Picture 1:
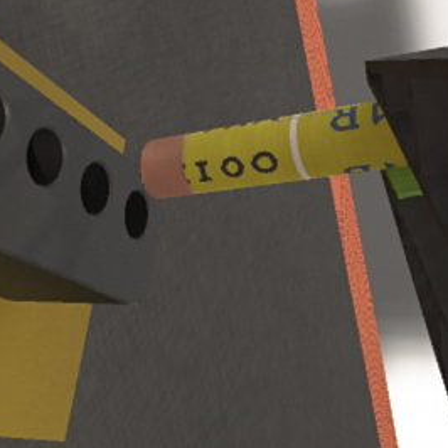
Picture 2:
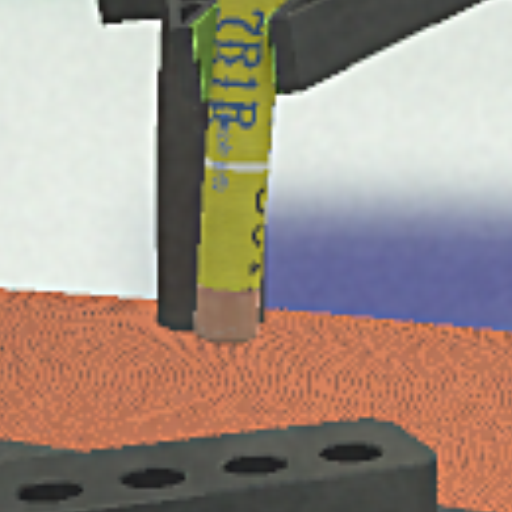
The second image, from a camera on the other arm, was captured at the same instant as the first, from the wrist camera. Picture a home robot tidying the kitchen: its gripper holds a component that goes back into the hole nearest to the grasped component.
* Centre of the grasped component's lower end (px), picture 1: [153, 169]
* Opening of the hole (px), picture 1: [47, 156]
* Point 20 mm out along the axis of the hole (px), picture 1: [120, 151]
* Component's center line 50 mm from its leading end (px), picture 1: [377, 135]
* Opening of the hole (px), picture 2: [253, 463]
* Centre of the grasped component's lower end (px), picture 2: [225, 337]
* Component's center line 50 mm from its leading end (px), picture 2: [243, 90]
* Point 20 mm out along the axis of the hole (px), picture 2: [250, 370]
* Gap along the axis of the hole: 26.5 mm
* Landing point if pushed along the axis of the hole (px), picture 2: [229, 461]
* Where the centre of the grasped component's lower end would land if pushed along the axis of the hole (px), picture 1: [55, 175]
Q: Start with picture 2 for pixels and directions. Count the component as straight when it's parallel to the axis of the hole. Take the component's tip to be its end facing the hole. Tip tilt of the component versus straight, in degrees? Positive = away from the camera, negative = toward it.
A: +2°
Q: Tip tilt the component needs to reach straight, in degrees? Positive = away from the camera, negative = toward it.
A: -2°
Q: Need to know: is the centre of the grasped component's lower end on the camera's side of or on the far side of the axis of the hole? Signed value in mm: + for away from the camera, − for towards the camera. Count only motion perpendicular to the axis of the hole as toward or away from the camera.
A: 1.8
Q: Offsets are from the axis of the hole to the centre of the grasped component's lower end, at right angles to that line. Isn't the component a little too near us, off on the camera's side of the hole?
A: No
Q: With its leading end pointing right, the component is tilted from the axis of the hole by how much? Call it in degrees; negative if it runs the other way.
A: -5
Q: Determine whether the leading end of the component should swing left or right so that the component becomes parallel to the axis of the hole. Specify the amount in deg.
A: Right, 5 degrees
